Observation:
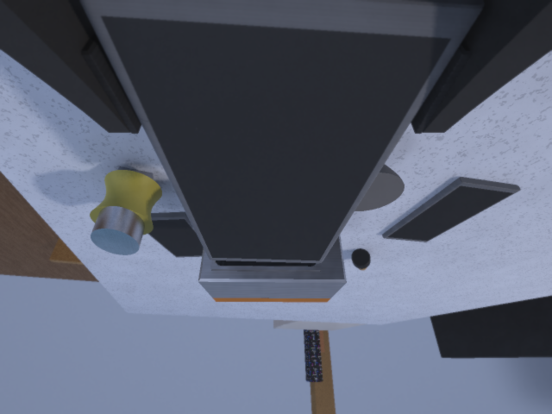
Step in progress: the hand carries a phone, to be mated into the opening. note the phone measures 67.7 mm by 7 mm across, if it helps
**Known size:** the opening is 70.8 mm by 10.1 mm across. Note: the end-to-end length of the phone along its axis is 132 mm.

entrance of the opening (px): (266, 258)
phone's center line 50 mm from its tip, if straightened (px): (265, 216)
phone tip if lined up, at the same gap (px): (265, 242)
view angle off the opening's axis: 19°

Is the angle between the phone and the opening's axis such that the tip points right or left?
left

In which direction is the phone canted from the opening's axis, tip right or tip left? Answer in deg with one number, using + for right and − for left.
-2
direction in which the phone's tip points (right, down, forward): [-0.05, 0.52, 0.85]
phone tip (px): (266, 256)
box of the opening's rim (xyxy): [216, 251, 316, 265]

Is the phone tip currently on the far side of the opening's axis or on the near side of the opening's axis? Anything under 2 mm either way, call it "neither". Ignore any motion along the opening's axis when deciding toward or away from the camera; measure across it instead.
near side
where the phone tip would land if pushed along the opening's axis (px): (266, 270)
